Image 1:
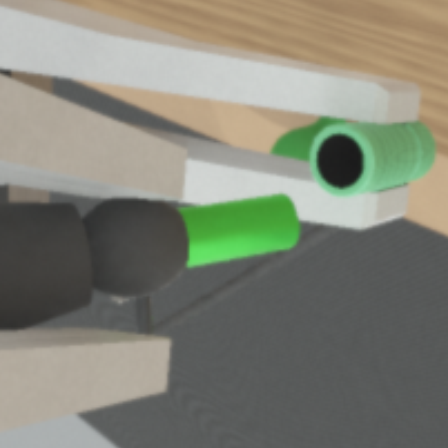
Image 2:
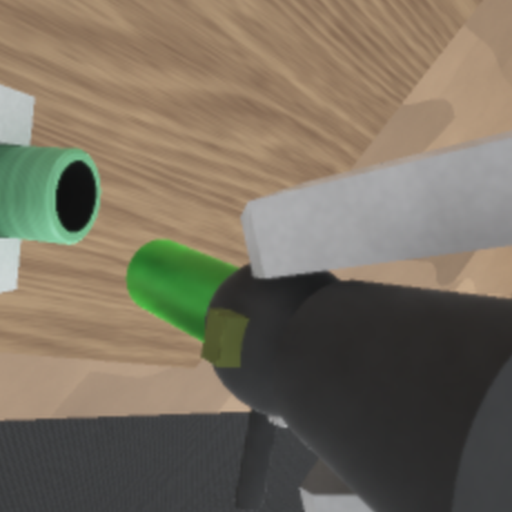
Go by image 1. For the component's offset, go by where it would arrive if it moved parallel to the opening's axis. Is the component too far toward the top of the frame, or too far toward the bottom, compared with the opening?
Too far toward the bottom

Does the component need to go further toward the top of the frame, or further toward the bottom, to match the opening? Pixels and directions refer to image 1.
Further toward the top

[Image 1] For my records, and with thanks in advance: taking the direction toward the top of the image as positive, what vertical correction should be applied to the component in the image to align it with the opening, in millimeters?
+6.3 mm

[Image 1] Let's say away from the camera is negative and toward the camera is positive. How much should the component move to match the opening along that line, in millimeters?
+3.4 mm

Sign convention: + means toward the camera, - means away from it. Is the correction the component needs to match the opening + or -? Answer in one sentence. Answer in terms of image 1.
The correction is +.

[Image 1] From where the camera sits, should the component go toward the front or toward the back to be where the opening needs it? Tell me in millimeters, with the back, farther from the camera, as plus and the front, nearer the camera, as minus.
-3.4 mm

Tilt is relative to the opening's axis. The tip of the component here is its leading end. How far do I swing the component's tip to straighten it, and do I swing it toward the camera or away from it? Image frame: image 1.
31°, away from the camera

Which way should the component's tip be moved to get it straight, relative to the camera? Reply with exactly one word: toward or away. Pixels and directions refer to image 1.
away

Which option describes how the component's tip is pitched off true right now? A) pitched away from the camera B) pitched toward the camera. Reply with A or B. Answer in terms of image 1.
B
